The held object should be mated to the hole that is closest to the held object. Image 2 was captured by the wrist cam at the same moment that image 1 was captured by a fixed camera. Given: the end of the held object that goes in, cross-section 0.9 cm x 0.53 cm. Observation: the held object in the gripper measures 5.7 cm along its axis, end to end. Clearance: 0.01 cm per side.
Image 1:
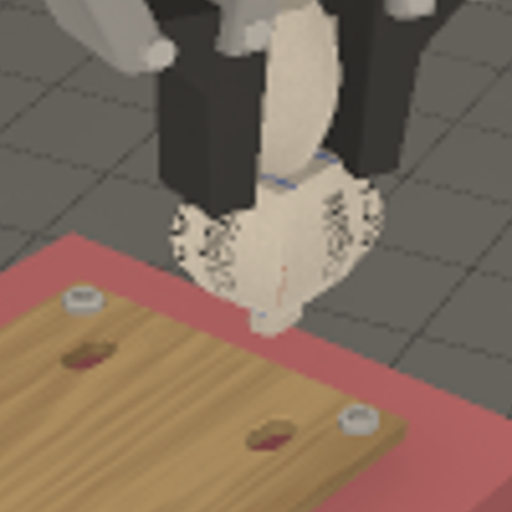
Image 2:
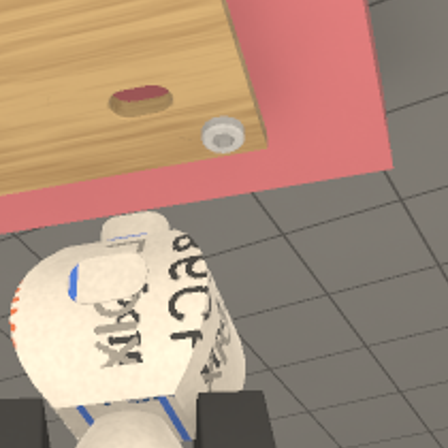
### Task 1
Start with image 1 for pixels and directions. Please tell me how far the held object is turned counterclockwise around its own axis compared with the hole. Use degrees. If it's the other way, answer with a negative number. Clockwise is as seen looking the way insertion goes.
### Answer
0.0

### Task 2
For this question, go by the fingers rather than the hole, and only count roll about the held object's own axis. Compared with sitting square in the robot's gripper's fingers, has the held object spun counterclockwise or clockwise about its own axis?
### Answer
Counterclockwise

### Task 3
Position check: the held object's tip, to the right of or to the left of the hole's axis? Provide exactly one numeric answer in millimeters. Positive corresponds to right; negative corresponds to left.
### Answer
0.0
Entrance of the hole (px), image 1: [272, 434]
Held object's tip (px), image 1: [275, 320]
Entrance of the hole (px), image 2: [140, 102]
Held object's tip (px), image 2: [135, 225]
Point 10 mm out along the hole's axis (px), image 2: [138, 156]
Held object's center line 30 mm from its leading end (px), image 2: [128, 432]
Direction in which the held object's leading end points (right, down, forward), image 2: [0.03, -0.82, 0.57]
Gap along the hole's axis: 22.0 mm
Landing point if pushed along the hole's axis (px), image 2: [140, 102]
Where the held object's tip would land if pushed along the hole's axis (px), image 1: [272, 434]
